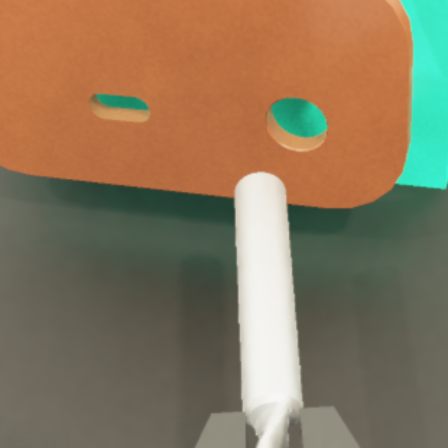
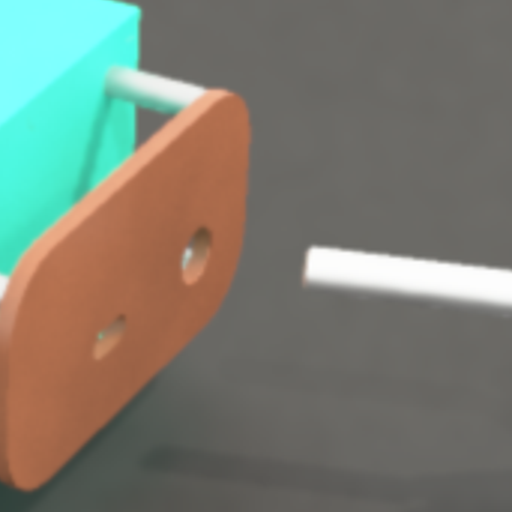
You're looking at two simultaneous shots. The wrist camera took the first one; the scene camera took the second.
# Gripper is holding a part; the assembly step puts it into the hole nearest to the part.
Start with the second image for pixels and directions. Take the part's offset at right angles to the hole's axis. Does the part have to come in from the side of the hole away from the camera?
No
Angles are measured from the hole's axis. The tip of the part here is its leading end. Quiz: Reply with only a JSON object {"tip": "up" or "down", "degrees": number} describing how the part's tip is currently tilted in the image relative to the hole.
{"tip": "down", "degrees": 9}
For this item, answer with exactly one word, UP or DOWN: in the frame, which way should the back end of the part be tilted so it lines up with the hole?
DOWN
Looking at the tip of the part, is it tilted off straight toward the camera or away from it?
Toward
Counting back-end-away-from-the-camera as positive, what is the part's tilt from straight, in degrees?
15 degrees
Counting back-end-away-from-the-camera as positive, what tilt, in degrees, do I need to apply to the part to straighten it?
-15 degrees
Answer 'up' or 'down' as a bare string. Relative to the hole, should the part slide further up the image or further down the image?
down
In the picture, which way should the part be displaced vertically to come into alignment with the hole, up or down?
Down
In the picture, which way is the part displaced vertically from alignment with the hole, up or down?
Up
